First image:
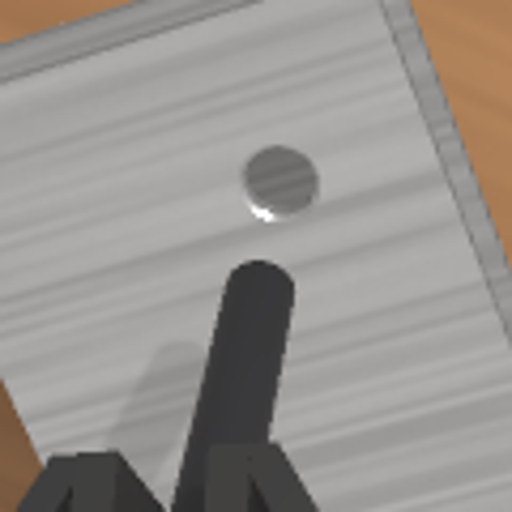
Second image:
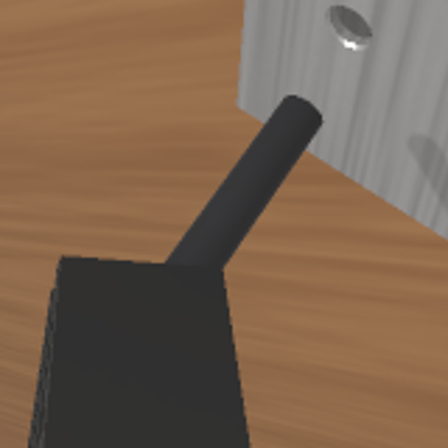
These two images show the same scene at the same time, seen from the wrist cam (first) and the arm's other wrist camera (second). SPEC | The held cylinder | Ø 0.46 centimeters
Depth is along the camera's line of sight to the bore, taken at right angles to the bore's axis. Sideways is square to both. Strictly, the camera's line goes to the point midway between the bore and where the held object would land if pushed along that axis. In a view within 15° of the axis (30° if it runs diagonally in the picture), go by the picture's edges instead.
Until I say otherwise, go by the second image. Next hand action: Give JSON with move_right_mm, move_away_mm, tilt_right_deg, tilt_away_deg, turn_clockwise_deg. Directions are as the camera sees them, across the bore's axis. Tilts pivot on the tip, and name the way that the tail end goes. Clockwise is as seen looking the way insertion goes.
{"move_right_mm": -2.1, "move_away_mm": 0.3, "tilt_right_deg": -5, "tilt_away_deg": 2, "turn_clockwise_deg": 0}
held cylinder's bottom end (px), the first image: [260, 290]
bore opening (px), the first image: [279, 184]
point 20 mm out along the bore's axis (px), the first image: [232, 326]
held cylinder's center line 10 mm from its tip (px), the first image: [240, 383]
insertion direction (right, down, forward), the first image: [0.08, -0.32, 0.94]
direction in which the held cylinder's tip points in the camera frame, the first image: [0.05, -0.40, 0.92]
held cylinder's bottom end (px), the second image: [302, 112]
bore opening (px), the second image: [348, 27]
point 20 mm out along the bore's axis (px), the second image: [233, 156]
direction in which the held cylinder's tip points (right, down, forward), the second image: [0.51, -0.61, 0.60]
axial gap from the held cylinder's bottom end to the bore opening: 0.0116 m
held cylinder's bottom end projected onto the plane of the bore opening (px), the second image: [365, 39]
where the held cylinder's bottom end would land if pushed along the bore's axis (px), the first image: [285, 211]
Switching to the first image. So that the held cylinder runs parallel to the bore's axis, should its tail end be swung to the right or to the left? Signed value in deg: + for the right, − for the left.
-3
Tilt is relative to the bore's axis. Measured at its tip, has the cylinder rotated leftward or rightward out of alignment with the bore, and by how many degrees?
Leftward, 3°
